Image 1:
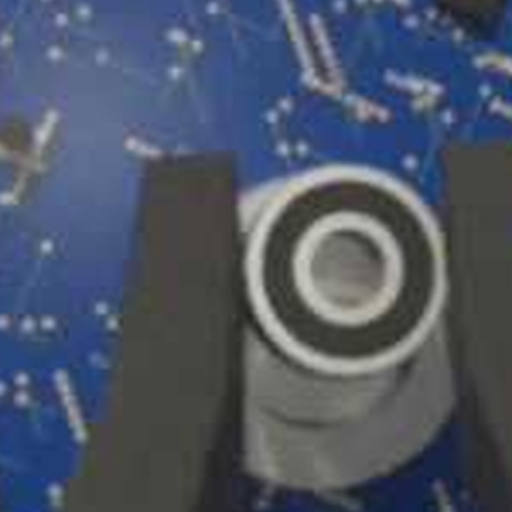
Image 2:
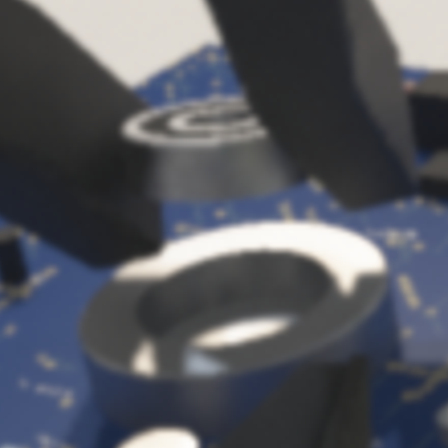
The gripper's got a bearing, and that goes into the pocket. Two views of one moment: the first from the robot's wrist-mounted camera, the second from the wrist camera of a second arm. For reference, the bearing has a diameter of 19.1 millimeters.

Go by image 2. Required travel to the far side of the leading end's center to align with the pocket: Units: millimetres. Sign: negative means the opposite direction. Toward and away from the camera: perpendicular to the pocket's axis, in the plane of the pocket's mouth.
-5.9
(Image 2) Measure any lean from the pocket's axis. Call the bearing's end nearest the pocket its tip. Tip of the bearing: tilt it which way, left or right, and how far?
5.7° to the right
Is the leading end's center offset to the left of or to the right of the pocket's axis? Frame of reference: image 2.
Right
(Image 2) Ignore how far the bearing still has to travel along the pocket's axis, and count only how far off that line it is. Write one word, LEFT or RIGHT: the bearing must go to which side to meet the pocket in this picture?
LEFT
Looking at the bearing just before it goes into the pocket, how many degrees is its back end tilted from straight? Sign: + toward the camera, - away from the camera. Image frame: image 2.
-9.8°
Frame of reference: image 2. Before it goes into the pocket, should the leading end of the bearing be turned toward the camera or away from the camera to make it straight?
away
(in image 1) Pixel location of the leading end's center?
[336, 275]
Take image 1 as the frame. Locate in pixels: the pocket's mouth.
[324, 330]
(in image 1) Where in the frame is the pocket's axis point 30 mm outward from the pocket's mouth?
[376, 373]
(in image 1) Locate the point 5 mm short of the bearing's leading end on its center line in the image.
[346, 269]
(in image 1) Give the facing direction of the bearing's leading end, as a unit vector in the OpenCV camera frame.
[-0.19, 0.31, 0.93]
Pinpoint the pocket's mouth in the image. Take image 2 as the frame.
[233, 293]
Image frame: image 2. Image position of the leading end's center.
[226, 176]
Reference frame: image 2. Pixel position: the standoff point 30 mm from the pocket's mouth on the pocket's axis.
[172, 12]
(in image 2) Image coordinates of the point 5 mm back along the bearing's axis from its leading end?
[221, 127]
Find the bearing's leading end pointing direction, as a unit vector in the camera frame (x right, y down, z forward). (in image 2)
[0.05, 0.96, 0.26]
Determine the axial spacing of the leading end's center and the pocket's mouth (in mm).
10.0 mm
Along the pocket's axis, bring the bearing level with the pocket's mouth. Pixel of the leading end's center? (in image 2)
[245, 264]
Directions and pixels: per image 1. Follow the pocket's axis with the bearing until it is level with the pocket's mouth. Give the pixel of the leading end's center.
[321, 267]
